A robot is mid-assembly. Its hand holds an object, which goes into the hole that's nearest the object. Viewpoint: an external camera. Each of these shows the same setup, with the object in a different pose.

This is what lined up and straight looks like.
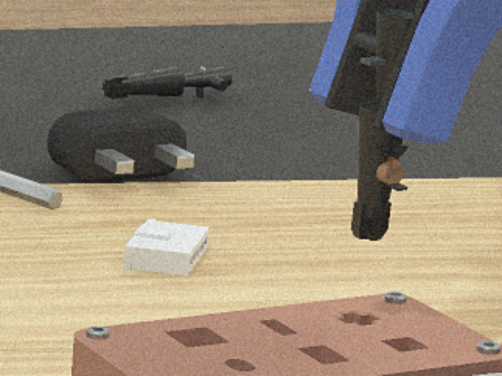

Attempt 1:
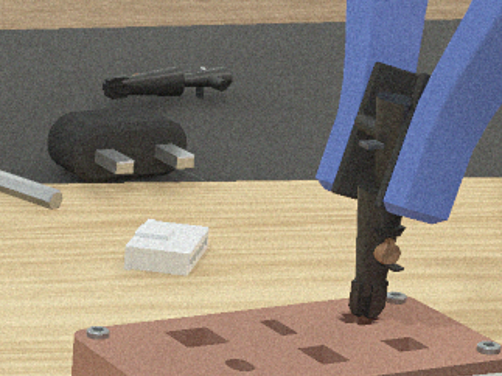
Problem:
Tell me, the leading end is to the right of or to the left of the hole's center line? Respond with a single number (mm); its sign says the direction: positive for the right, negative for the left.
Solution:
1.6
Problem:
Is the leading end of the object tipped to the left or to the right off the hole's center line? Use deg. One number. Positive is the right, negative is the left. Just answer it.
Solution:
-1
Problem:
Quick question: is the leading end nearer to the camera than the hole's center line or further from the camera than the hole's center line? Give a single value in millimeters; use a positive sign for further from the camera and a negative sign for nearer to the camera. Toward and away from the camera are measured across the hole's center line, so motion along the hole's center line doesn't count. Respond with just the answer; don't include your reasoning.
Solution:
1.2
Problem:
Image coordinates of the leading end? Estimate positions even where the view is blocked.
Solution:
(365, 313)
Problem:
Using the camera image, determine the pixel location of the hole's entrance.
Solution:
(358, 317)
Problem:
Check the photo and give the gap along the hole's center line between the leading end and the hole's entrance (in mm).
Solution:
0.7 mm

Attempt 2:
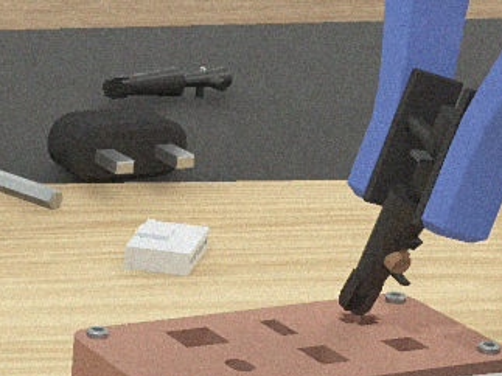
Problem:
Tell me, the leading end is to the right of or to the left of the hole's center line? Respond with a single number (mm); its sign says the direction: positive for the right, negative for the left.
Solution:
-1.8
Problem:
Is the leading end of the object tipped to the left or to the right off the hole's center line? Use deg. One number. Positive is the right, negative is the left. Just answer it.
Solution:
-21
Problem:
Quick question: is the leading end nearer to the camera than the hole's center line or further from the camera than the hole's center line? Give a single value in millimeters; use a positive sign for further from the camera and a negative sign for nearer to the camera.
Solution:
-4.0
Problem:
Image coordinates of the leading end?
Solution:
(351, 307)
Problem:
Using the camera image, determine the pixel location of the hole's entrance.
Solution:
(358, 317)
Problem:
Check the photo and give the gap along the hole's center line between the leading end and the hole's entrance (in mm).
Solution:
3.6 mm

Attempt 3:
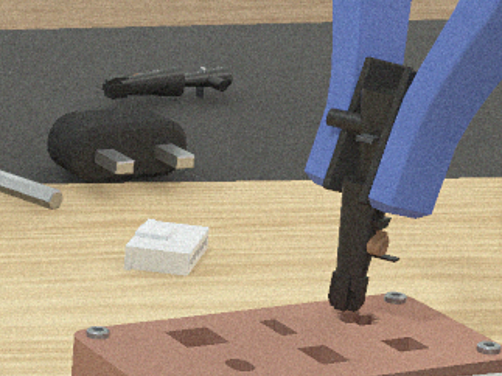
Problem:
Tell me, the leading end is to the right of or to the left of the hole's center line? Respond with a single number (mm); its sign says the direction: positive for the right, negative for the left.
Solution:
-3.4
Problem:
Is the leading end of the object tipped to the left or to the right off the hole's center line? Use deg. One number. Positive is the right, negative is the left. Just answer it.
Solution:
-3
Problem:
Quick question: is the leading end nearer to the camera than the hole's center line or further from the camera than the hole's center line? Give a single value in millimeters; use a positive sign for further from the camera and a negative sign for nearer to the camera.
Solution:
1.5
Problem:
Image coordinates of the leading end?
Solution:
(344, 307)
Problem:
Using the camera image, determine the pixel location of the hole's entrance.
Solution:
(358, 317)
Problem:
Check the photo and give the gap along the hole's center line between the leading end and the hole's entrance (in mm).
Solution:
1.6 mm
